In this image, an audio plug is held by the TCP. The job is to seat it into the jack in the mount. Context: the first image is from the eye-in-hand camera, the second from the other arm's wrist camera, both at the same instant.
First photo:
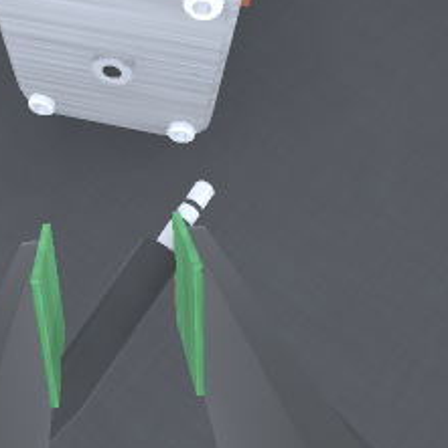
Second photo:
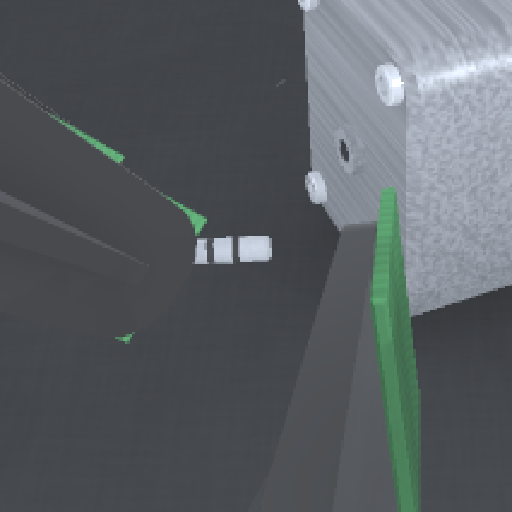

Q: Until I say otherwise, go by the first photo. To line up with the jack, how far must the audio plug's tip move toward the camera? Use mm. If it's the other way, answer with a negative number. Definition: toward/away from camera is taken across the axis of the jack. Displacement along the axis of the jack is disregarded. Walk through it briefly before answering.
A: The first photo: leading end at (206, 185), jack at (111, 71)
The second photo: leading end at (270, 247), jack at (344, 151)
Let g be the gap along the axis, d the offset away from the first photo's camera, and s the offset to the right in the first photo
s ≈ 21.1 mm
In the first photo it looks 12.9 mm out along the axis: 0.84 g + 0.53 d - 0.06 s = 12.9
In the second photo it looks 10.0 mm across the axis (down is positive): 0.75 d + 0.66 s = 10.0
Solving: g = 20.2 mm, d = -5.2 mm
=> -5.2
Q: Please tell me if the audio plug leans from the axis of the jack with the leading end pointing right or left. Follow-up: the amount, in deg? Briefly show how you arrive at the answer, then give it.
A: Leading end at (206, 185)
30 mm back along its center line: (107, 330)
If it were straight, that would be at (168, 356)
The difference has a component of 65.1 px left
At about 6.23 px/mm, that's 65.1 / 6.23 = 10.4 mm
Its rear end leans asin(10.4 / 30) = 20° that way, so its leading end points right
=> right, 20°
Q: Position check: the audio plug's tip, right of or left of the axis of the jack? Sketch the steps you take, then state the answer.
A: Leading end at (206, 185), jack at (111, 71)
Gap along the axis ≈ 20.0 mm
Pushed straight in, it lands at (230, 81)
Its miss has a component of 117.1 px right
Scale that way ≈ 5.55 px/mm
Offset = 117.1 / 5.55 = 21.1 mm
=> right
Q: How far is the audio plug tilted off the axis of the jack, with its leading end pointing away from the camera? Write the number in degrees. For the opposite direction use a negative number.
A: -1
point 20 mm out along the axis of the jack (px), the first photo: (85, 169)
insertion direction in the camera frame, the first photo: [0.24, -0.95, 0.18]
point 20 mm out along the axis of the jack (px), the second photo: (223, 184)
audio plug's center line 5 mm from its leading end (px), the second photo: (234, 249)
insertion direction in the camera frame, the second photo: [0.89, -0.31, 0.33]
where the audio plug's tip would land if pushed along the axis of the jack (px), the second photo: (403, 208)
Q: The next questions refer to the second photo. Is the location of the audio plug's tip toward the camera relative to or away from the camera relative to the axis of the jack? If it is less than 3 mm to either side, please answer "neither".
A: toward
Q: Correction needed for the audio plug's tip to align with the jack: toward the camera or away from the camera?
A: away
